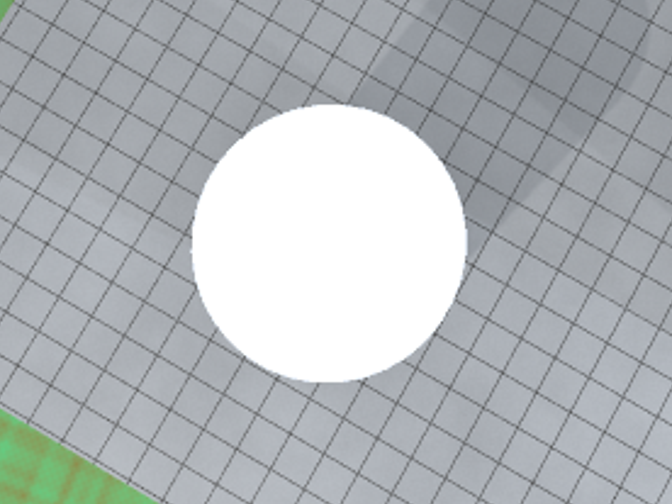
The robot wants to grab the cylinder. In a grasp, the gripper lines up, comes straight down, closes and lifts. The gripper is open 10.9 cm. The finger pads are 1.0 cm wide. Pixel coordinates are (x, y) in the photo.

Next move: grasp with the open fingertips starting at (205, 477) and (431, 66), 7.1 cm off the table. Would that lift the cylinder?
Yes
